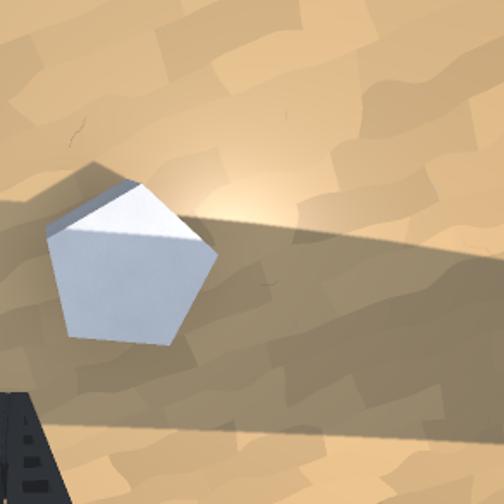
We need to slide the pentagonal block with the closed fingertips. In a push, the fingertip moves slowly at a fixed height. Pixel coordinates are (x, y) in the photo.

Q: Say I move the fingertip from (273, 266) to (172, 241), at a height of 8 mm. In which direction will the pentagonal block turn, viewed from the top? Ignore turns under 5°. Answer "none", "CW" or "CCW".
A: CCW
